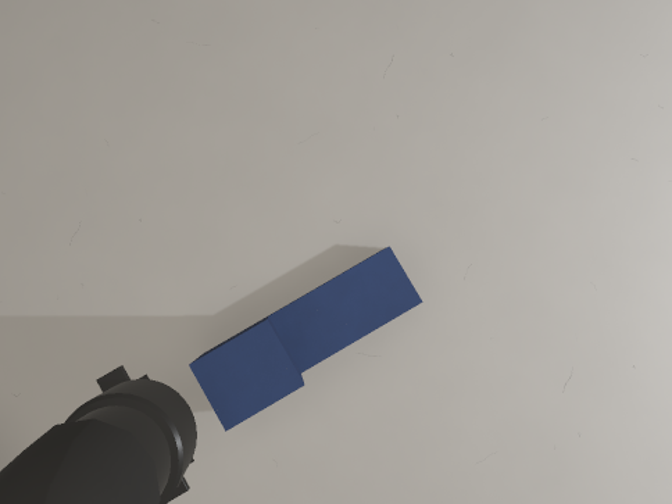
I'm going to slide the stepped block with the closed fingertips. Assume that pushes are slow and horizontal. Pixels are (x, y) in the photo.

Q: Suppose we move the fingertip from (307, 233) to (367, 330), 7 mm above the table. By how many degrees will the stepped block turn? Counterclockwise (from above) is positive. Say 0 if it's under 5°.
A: -35
